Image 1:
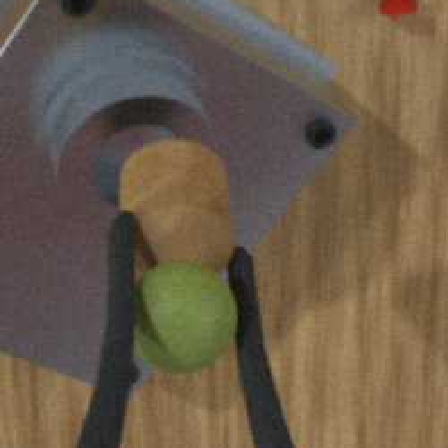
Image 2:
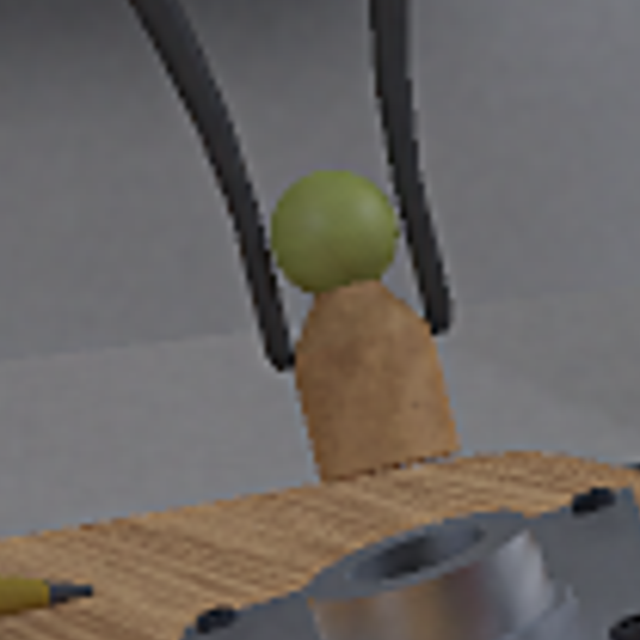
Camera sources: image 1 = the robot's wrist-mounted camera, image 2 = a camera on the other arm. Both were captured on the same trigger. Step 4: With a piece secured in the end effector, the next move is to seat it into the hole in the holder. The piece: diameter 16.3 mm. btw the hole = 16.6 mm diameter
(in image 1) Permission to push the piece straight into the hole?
Not yet. Swing the piece's back end 12 degrees right and 4 degrees to the near side, pivoting on its leading end. Shift the piece 4.3 mm left and 4.6 mm to the far side. Then slide it straight in.
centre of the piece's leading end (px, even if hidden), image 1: x=173, y=178
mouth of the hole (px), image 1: x=140, y=168
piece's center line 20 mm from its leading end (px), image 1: x=178, y=274
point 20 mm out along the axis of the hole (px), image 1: x=165, y=242
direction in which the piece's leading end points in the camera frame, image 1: [-0.05, -0.58, 0.81]
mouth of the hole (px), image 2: x=415, y=554
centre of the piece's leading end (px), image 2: x=390, y=469
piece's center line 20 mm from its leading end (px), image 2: x=349, y=298
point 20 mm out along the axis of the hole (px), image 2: x=361, y=395
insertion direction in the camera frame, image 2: [0.33, 0.92, 0.20]
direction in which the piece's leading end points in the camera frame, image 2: [0.24, 0.97, 0.02]
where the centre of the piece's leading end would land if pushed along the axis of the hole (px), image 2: x=423, y=565
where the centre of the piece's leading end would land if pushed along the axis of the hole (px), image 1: x=157, y=137
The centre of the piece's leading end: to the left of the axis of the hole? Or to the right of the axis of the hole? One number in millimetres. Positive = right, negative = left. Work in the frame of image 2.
0.5
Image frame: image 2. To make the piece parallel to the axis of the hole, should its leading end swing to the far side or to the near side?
far side
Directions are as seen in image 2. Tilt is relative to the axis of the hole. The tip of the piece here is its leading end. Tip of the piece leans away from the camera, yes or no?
No
